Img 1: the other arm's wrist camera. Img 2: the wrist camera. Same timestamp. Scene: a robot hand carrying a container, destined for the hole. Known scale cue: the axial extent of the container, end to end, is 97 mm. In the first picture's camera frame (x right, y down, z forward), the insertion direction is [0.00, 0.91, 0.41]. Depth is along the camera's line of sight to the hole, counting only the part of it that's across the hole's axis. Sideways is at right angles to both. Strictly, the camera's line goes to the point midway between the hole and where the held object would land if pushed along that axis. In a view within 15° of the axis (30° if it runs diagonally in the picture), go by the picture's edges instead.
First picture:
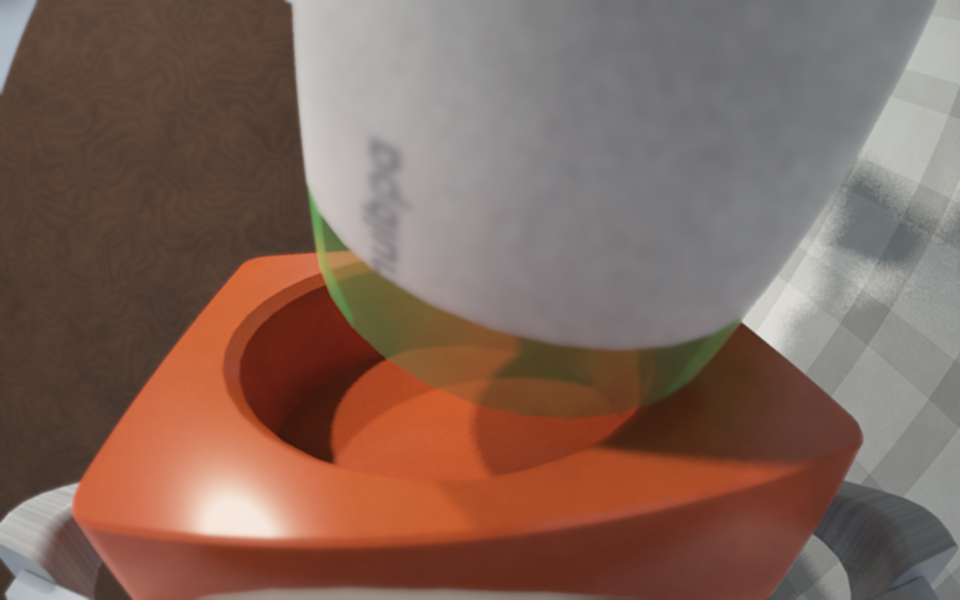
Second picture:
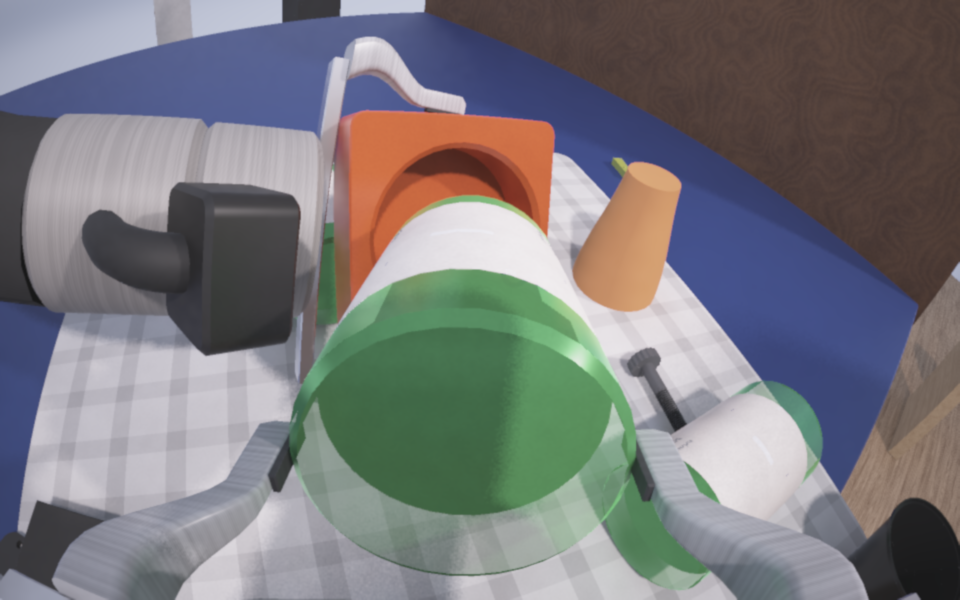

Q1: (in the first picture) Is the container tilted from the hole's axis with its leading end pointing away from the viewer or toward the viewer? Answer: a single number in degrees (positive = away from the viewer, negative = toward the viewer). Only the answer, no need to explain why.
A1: 25

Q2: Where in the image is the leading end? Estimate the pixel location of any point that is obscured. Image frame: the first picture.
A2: (532, 233)

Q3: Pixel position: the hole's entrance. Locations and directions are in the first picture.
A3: (445, 320)

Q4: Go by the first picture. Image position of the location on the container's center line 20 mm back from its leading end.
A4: (566, 108)

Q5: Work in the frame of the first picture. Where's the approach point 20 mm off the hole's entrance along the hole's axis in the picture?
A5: (442, 192)

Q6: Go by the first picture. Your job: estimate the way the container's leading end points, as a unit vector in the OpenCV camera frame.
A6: [-0.13, 0.64, 0.75]

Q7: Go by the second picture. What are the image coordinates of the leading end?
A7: (470, 280)

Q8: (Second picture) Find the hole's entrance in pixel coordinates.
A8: (461, 236)

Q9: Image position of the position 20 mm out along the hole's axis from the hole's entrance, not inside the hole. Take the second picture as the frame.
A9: (486, 247)

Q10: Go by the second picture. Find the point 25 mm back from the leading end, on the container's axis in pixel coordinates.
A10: (468, 309)

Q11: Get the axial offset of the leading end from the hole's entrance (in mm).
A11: 14.3

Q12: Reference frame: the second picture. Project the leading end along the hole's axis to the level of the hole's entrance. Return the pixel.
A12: (453, 270)

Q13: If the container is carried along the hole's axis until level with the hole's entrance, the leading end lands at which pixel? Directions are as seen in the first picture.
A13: (528, 323)

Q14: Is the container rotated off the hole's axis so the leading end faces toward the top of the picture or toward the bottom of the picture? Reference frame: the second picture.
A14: Up
